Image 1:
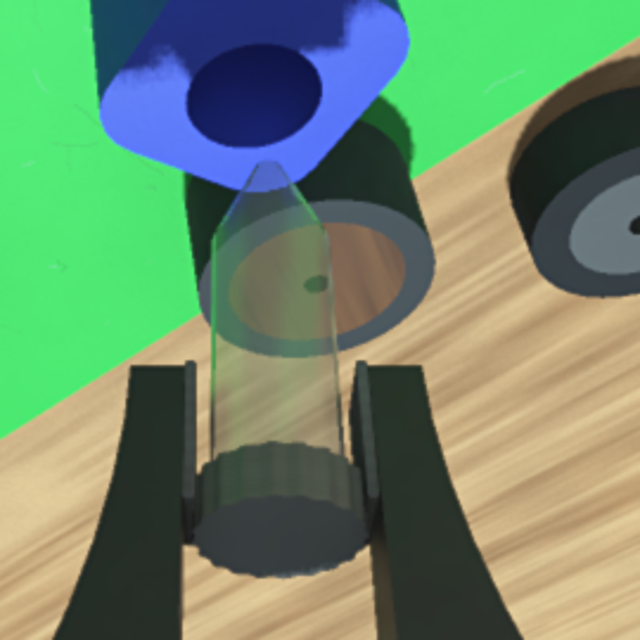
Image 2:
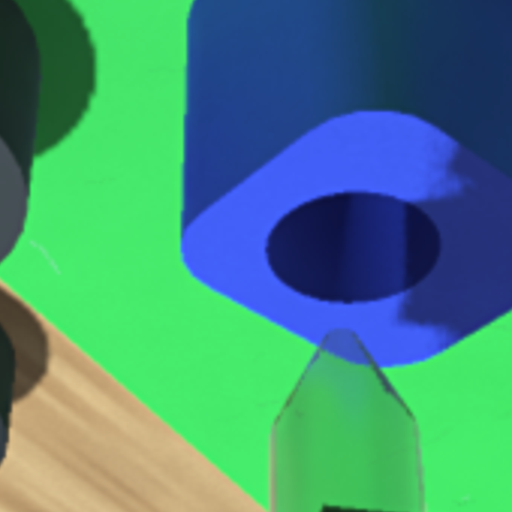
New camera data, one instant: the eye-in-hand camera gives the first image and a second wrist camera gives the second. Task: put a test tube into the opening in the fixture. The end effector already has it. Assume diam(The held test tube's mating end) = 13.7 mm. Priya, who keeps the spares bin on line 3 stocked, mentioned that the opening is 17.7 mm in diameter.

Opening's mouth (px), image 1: [254, 98]
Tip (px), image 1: [268, 169]
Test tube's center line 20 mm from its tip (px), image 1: [272, 298]
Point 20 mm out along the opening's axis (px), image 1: [278, 210]
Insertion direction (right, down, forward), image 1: [-0.12, -0.72, 0.69]
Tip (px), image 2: [340, 340]
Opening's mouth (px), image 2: [353, 249]
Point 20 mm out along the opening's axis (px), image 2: [361, 414]
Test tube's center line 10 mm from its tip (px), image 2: [343, 418]
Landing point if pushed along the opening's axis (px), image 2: [337, 249]
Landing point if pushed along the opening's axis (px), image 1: [254, 107]
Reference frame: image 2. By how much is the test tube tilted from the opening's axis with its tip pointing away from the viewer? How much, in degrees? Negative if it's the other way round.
7
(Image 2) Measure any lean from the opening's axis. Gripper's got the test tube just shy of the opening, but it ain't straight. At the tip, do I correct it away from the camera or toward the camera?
Toward
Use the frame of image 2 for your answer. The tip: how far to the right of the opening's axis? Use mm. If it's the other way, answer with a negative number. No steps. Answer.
-2
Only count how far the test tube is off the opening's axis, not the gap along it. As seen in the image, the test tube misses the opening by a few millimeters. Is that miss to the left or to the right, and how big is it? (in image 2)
To the left, 2 mm
